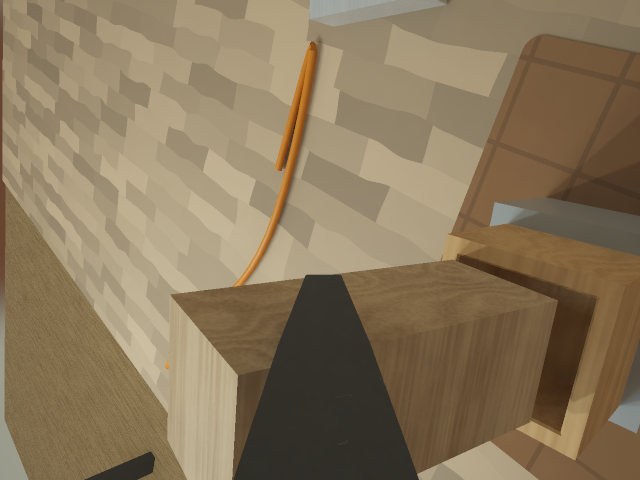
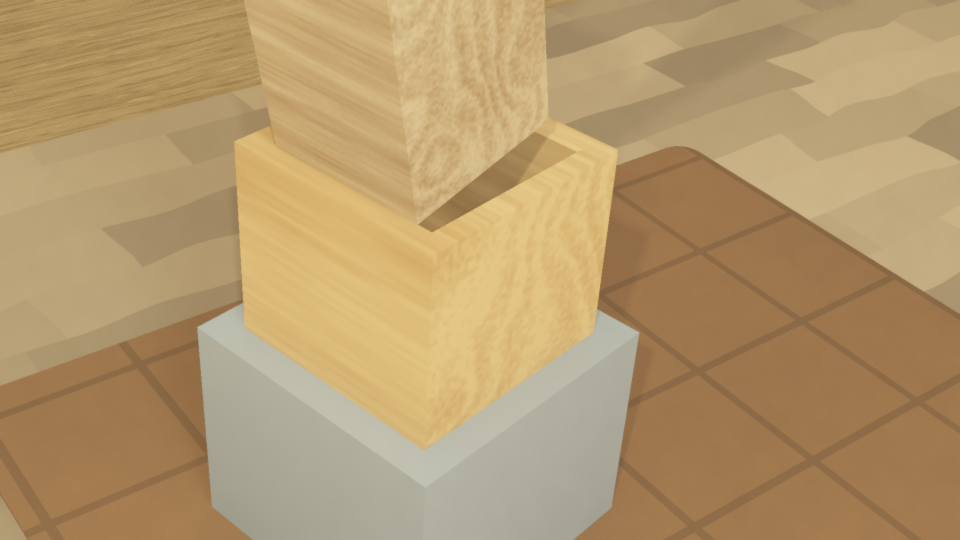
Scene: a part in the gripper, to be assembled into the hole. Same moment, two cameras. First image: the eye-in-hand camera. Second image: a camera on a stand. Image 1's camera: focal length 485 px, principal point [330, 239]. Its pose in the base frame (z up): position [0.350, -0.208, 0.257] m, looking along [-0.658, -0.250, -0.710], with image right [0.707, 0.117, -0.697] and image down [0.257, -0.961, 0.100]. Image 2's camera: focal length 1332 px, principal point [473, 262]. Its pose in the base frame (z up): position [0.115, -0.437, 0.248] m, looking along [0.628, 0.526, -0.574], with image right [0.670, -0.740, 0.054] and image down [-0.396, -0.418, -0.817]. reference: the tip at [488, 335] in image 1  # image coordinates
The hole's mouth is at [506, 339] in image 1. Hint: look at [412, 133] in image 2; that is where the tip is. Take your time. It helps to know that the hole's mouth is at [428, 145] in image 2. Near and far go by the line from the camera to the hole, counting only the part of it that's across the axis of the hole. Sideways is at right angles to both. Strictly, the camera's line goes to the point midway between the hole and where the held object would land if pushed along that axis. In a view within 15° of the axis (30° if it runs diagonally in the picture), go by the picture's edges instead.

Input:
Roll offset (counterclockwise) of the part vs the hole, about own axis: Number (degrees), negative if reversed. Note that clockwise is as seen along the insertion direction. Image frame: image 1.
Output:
+1

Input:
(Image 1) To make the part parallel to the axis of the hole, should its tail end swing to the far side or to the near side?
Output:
Near side

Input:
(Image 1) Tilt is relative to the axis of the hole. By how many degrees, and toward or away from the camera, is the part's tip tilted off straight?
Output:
8 degrees, toward the camera.

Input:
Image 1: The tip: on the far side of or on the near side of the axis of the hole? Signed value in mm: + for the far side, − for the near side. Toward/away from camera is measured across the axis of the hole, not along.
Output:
+2.4

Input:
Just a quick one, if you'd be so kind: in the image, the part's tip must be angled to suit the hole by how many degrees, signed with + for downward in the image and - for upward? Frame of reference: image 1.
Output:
-8°

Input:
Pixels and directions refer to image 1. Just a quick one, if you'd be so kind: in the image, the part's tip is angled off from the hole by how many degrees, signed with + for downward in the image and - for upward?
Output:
+8°
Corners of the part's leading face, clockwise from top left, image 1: [452, 259], [558, 300], [530, 422], [435, 362]
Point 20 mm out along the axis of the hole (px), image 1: [477, 355]
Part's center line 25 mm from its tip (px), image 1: [435, 349]
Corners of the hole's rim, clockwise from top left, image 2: [276, 142], [425, 76], [577, 148], [431, 229]
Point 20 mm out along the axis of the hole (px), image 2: [431, 59]
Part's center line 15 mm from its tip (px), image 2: [404, 73]
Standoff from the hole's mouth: 4.4 mm
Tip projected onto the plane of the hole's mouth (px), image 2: [411, 151]
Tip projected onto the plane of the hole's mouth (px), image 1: [494, 332]

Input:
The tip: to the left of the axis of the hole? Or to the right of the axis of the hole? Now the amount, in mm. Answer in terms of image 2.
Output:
3.4 mm left

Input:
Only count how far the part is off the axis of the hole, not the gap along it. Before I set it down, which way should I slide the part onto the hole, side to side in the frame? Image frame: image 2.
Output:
Right
